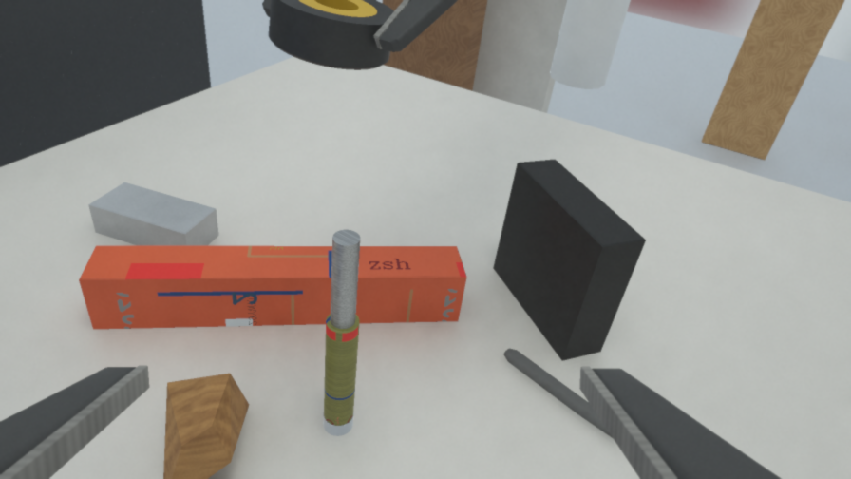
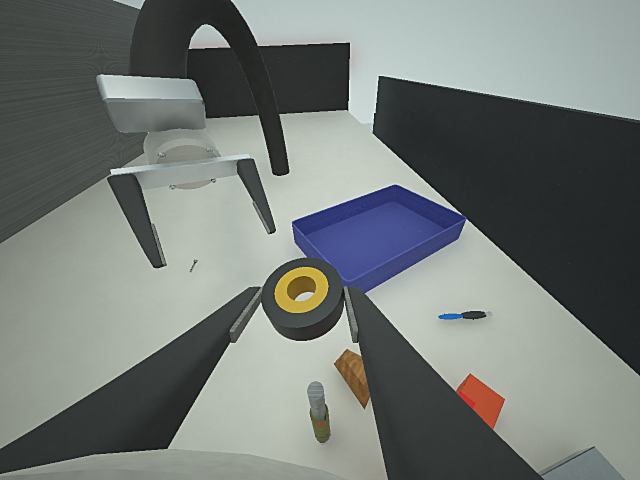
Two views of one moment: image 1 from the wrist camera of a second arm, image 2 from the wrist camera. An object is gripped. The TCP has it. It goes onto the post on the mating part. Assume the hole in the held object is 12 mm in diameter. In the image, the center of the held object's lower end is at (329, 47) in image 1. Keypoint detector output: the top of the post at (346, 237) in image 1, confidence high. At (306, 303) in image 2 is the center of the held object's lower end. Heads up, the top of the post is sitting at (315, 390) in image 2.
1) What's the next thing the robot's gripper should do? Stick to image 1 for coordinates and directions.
Tilt the object's top 7 degrees left, pivoting on its leading end. Shift the object 7.0 mm right and 8.0 mm farther from the camera. Then push it straight on.
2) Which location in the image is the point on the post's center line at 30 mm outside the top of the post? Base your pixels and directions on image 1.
(349, 162)
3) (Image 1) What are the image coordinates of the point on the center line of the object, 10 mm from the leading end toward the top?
(335, 10)
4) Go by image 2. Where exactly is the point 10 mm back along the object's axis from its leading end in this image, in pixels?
(302, 290)
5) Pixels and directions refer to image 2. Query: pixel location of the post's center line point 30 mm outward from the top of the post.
(311, 368)
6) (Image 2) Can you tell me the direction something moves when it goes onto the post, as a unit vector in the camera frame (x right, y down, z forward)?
[0.03, 0.79, 0.62]
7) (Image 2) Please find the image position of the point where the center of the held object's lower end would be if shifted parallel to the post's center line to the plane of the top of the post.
(316, 370)
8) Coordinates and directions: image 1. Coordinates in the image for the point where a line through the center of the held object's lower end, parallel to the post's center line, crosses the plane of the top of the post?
(325, 250)
